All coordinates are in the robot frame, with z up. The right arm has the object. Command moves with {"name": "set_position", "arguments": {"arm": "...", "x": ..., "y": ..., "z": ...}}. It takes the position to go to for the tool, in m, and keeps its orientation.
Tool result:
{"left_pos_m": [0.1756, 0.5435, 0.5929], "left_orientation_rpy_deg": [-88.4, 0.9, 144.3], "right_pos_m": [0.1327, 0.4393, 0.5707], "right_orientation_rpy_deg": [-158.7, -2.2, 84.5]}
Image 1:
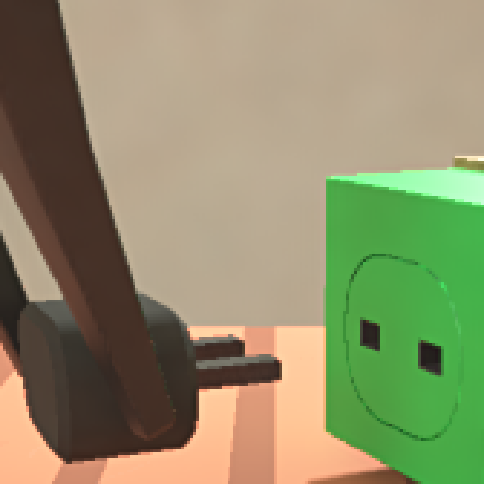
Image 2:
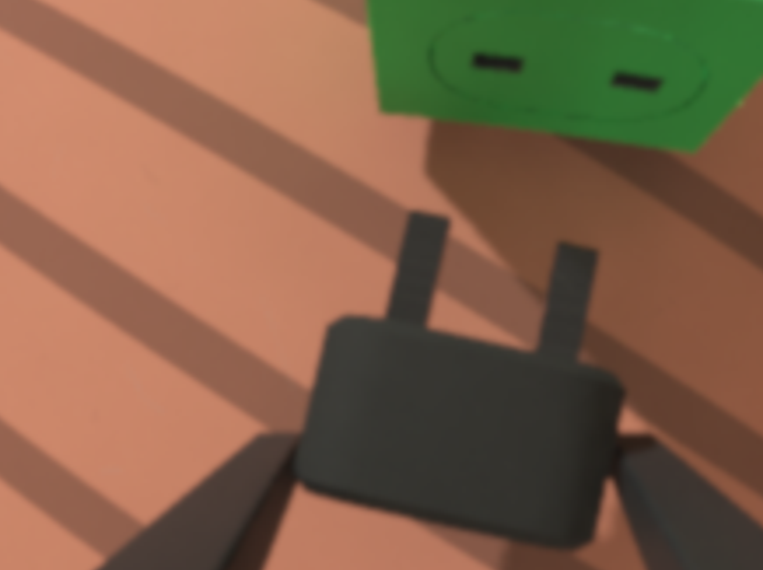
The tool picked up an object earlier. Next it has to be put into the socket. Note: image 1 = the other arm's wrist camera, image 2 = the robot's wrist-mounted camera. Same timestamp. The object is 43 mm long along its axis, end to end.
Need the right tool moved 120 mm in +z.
{"name": "set_position", "arguments": {"arm": "right", "x": 0.1327, "y": 0.4393, "z": 0.6907}}
